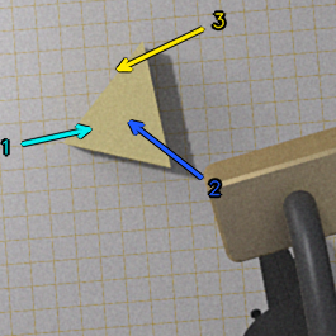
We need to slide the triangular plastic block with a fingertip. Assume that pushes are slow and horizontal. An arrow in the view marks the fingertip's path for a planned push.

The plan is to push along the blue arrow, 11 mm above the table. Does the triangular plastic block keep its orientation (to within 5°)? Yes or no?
No
